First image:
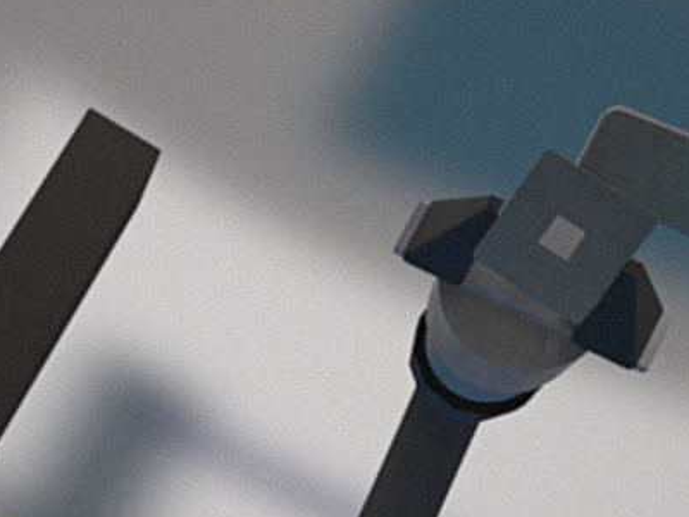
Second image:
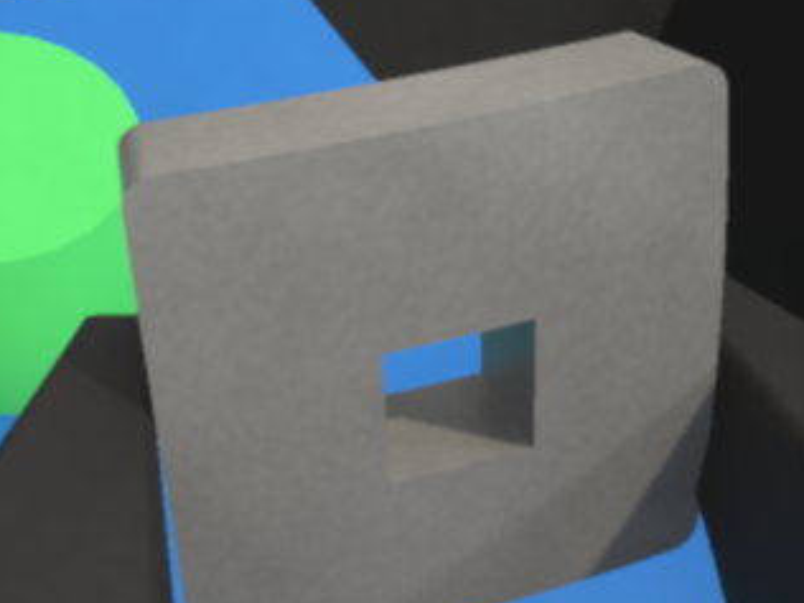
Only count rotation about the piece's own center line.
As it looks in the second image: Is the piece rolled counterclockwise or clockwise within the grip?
counterclockwise
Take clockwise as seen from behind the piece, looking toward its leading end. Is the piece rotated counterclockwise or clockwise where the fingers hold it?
counterclockwise
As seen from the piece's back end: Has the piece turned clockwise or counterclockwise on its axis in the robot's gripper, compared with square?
counterclockwise
